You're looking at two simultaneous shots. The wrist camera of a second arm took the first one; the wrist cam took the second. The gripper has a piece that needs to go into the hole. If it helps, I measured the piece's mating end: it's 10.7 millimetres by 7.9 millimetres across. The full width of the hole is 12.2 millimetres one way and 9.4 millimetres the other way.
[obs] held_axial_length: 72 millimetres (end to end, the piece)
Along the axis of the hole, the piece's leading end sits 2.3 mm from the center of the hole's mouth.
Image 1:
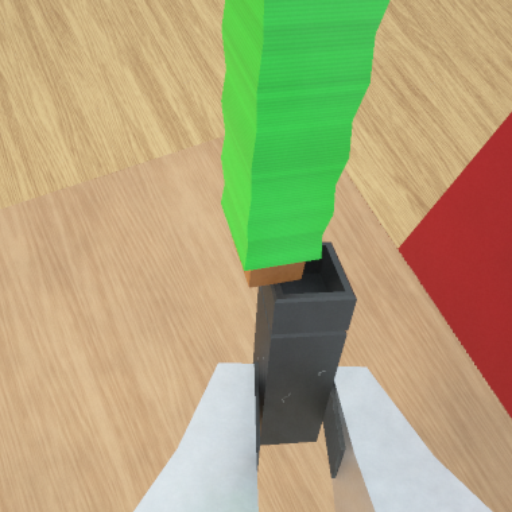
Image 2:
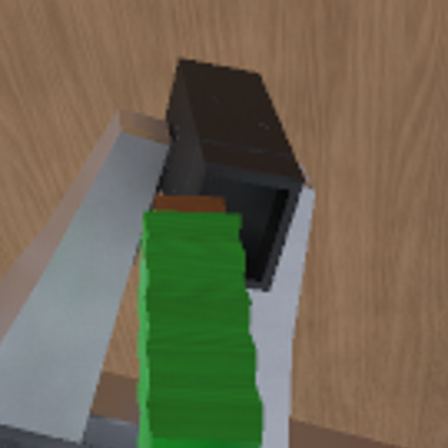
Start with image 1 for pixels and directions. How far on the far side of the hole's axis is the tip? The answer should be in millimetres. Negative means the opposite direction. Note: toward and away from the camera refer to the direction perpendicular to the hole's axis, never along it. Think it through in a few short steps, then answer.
Image 1: tip at [264, 258], hole at [305, 268]
Image 2: tip at [184, 232], hole at [238, 231]
Let g be the gap along the axis, d the offset away from image 1's camera, and s the offset to the right in image 1
s ≈ -6.4 mm
In image 1 it looks 0.5 mm out along the axis: 0.81 g + 0.59 d + 0.03 s = 0.5
In image 2 it looks -1.7 mm out along the axis: 0.44 g - 0.65 d + 0.61 s = -1.7
Solving: g = 2.2 mm, d = -1.9 mm
Answer: -1.9

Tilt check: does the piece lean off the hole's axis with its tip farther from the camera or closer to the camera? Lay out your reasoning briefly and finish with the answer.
If it were straight, the piece would be seen about 55° from end-on
It's seen about 44° from end-on
Its back end leans 55 - 44 = 11° closer to the camera, so its tip points farther from the camera
Answer: farther

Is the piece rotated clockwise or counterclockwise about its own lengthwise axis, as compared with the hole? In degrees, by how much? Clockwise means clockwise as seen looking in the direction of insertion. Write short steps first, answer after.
Across its tip, its midline runs from [240, 262] to [288, 255]
Matched to the hole, that would run from [240, 259] to [289, 257]
So it's rolled about 9° counterclockwise
Answer: 9° counterclockwise

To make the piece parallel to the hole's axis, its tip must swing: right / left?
right

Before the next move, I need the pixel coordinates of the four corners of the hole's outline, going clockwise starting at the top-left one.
[270, 247], [325, 245], [345, 291], [282, 294]

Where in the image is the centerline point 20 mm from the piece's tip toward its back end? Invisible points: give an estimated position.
[280, 134]

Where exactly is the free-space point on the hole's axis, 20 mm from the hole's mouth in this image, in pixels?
[327, 138]

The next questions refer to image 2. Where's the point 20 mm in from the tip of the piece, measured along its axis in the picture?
[191, 346]

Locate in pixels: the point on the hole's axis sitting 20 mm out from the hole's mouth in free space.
[261, 313]

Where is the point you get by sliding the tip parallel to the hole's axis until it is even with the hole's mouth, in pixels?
[183, 224]

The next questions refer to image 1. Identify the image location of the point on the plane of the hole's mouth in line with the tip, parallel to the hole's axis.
[263, 271]

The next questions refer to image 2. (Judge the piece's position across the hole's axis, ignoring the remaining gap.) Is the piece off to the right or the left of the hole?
It's off to the left.
